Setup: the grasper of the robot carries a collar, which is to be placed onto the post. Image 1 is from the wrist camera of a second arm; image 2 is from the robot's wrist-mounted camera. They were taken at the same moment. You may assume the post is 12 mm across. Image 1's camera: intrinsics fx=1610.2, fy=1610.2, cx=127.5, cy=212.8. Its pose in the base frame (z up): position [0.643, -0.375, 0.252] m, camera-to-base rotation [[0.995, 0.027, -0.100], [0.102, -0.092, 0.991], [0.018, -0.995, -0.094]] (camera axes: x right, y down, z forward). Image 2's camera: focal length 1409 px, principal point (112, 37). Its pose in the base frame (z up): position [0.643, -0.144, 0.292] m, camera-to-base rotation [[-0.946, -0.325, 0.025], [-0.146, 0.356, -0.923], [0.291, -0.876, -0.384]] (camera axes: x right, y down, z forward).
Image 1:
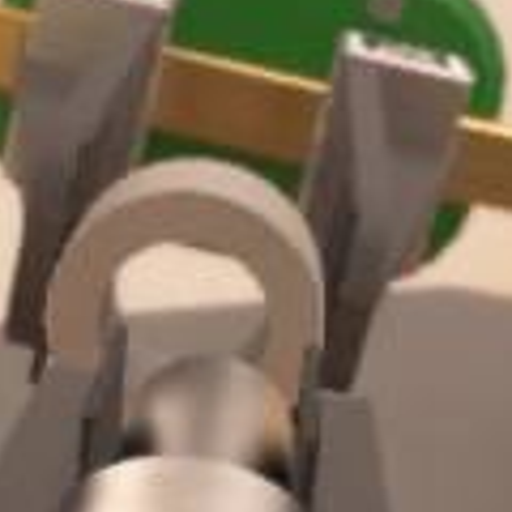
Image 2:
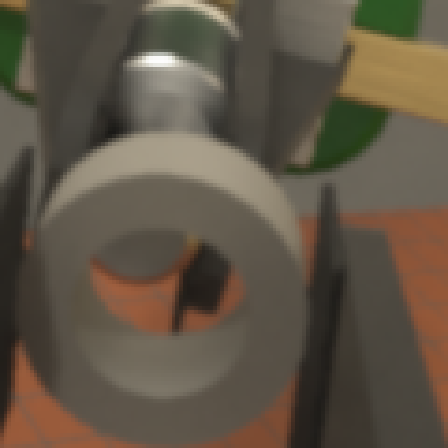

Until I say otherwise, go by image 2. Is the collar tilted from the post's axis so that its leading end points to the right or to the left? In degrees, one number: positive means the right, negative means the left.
0.0
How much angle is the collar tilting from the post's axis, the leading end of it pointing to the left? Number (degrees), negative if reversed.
0.0
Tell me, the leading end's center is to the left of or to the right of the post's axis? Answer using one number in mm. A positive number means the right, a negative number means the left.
+3.4
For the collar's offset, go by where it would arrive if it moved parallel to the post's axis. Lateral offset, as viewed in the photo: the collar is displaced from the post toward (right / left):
Right
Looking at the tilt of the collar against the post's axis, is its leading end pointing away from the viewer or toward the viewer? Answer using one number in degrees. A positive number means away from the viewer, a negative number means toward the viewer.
0.0
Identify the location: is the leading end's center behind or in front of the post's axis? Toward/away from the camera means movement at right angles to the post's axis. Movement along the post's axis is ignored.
in front
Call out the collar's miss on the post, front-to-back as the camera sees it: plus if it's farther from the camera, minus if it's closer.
-3.2 mm
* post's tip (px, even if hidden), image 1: (209, 426)
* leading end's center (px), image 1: (183, 325)
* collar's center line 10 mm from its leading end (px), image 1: (191, 290)
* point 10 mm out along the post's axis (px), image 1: (217, 380)
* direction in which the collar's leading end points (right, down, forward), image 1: [-0.11, 0.24, -0.97]
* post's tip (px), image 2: (137, 230)
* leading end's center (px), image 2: (169, 259)
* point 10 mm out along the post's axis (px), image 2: (126, 271)
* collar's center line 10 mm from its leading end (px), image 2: (161, 307)
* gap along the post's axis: 12.8 mm
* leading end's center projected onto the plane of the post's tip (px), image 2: (178, 207)
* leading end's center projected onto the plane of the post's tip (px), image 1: (170, 379)
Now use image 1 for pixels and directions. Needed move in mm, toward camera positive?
-3.0 mm
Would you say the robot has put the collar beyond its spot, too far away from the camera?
No
